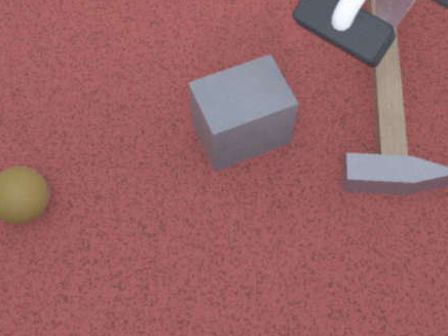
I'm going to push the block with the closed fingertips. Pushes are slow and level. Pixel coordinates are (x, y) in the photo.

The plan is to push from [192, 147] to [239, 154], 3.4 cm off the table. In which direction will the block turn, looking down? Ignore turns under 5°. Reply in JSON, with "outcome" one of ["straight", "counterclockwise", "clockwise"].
{"outcome": "counterclockwise"}

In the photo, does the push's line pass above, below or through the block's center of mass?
Below it

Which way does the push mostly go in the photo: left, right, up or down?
right
